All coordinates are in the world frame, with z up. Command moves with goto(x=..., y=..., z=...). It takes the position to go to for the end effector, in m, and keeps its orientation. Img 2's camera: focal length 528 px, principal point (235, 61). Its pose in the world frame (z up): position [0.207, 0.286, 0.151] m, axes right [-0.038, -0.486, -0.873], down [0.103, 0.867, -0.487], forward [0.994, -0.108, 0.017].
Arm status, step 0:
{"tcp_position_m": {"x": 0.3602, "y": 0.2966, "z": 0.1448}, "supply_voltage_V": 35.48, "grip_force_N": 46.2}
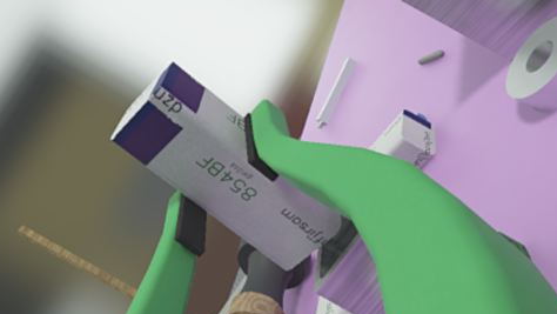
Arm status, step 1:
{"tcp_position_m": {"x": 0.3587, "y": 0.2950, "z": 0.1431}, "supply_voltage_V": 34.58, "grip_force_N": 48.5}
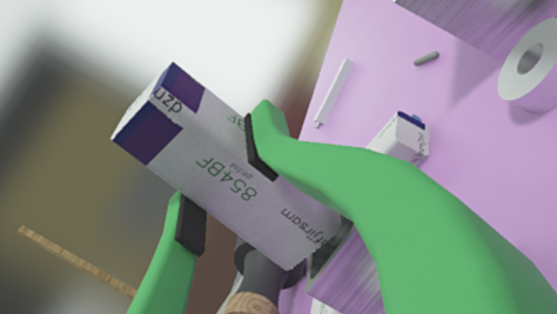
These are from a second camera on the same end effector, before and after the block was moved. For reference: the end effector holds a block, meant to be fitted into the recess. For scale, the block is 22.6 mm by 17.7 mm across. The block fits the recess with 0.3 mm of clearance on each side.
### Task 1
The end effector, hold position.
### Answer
goto(x=0.3587, y=0.2950, z=0.1431)

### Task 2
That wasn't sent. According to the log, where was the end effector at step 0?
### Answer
{"x": 0.3602, "y": 0.2966, "z": 0.1448}

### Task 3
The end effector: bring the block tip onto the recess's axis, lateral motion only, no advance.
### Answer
goto(x=0.3521, y=0.2921, z=0.1431)

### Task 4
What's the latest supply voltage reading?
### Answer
34.58 V
